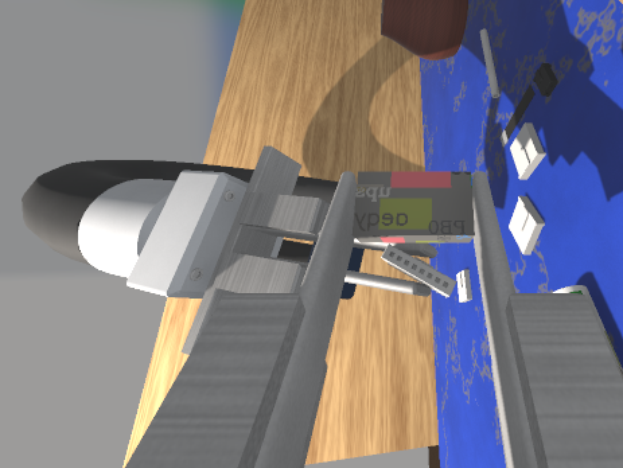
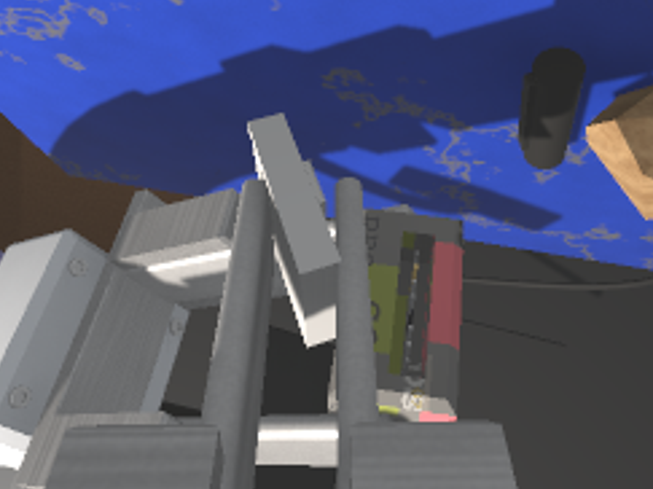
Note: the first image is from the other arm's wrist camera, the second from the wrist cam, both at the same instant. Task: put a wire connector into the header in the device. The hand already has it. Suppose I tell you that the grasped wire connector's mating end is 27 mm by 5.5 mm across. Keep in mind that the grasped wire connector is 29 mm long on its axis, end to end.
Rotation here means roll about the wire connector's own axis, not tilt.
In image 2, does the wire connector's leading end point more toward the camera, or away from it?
Away
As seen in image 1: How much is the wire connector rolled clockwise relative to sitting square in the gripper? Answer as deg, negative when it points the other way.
18.5
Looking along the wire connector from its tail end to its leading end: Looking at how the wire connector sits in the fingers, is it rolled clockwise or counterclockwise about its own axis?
Counterclockwise
